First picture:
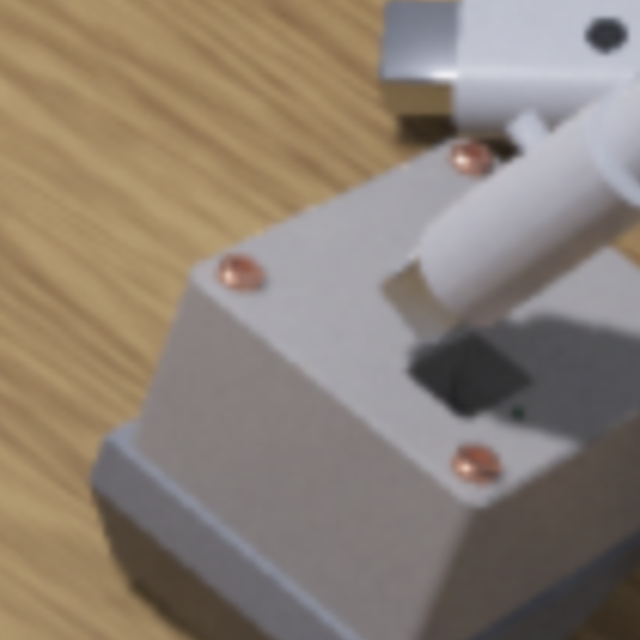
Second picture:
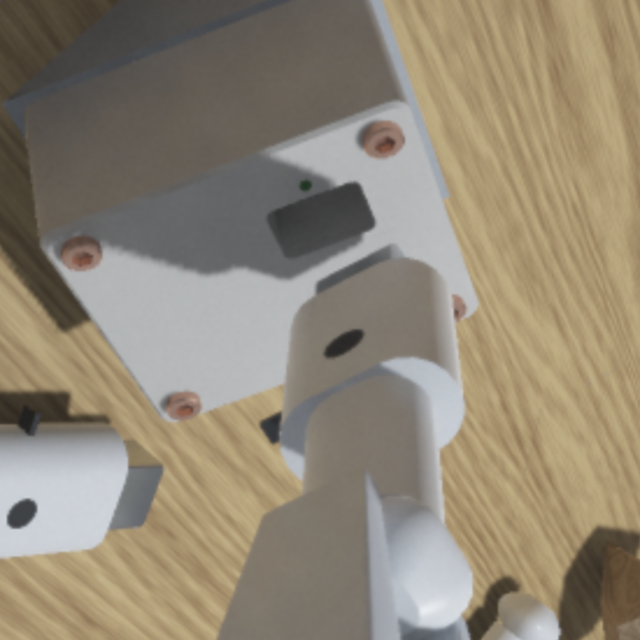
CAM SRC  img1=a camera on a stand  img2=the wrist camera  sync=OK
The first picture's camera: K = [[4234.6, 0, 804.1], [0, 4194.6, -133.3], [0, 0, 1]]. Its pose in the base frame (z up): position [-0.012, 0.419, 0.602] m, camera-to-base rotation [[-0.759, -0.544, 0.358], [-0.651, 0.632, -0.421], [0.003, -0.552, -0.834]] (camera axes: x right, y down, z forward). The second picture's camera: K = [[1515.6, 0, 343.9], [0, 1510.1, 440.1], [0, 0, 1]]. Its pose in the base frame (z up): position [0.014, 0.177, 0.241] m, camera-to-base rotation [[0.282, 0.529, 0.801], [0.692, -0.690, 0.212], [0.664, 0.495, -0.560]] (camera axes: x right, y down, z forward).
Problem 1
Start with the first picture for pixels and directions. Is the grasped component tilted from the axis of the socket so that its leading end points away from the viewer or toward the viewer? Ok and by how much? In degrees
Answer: away, 7°
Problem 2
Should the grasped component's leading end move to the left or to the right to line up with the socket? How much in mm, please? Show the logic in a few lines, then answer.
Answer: Leading end at (427, 295), socket at (469, 375)
Gap along the axis ≈ 9.7 mm
Pushed straight in, it lands at (406, 348)
Its miss has a component of 68.8 px to the left
Scale that way ≈ 7.35 px/mm
Offset = 68.8 / 7.35 = 9.4 mm
Answer: right, 9.4 mm
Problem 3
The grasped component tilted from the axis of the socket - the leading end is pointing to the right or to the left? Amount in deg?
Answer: left, 25°
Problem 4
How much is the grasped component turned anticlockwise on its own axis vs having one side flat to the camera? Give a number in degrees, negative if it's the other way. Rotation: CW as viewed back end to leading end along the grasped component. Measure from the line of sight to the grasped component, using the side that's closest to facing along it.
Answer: 4
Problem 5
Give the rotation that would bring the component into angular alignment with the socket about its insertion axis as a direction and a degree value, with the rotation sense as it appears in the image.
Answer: clockwise 10 deg
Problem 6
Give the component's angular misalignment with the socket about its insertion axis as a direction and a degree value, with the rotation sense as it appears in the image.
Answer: anticlockwise 10 deg
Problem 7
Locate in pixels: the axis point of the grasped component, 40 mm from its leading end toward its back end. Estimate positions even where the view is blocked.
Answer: (622, 158)
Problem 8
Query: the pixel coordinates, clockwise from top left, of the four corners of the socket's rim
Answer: (400, 370), (473, 330), (538, 381), (465, 423)
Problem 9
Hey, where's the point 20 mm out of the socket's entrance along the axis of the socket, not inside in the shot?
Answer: (514, 266)
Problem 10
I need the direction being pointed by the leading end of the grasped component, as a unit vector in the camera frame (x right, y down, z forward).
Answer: [-0.68, 0.50, 0.53]
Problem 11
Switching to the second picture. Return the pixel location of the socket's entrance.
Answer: (321, 221)
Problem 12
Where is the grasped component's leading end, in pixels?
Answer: (370, 288)
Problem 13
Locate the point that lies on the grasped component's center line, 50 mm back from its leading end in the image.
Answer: (371, 441)
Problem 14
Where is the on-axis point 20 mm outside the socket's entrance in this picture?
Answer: (347, 310)
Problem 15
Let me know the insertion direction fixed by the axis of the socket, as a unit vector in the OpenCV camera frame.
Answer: [-0.21, -0.78, 0.59]
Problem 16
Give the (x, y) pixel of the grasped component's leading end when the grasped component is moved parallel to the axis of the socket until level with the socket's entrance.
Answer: (357, 246)
